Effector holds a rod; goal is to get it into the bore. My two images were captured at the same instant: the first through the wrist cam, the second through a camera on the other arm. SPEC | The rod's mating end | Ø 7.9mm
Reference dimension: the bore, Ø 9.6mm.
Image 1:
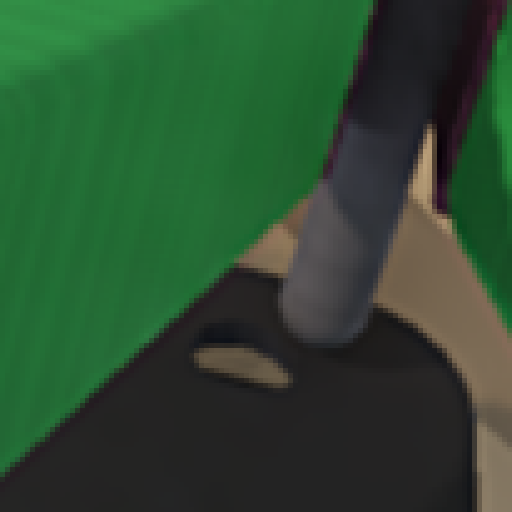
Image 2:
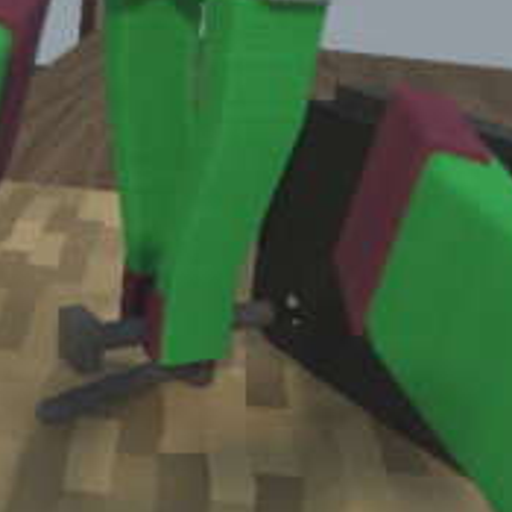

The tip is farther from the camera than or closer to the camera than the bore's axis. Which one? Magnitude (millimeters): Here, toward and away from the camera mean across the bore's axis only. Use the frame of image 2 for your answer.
5.9 mm farther

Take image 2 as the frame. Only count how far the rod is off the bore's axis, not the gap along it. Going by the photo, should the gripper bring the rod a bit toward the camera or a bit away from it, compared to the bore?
A bit toward the camera, 5.9 mm.

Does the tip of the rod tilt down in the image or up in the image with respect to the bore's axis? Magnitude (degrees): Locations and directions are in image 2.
0 degrees

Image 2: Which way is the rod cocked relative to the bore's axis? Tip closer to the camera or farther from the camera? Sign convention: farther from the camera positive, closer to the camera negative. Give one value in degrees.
-1

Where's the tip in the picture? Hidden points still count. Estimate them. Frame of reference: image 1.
(314, 338)

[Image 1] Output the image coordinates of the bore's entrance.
(246, 353)

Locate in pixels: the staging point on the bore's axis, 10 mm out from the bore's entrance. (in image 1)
(275, 254)

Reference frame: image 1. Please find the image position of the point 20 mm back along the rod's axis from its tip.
(378, 138)

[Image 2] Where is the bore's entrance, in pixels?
(289, 310)

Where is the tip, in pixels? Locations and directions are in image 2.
(273, 311)

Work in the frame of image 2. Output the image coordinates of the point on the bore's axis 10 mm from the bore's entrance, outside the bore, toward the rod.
(261, 314)

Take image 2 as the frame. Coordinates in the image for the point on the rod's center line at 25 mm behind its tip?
(201, 322)

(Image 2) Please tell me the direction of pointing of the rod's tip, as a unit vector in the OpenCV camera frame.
[0.86, -0.02, 0.52]

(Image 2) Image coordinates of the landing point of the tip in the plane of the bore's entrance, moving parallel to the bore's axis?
(278, 310)

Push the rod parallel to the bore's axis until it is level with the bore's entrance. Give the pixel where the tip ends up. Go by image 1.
(309, 353)
